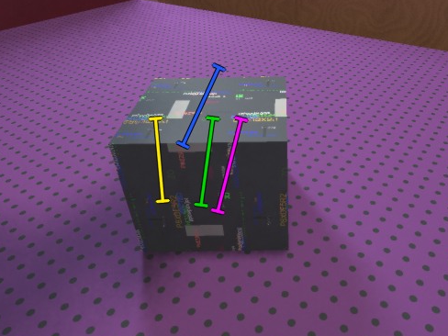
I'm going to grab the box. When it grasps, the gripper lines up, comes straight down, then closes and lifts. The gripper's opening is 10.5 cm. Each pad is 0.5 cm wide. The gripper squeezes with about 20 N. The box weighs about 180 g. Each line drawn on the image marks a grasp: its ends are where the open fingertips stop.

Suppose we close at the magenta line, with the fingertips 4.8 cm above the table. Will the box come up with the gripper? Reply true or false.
true
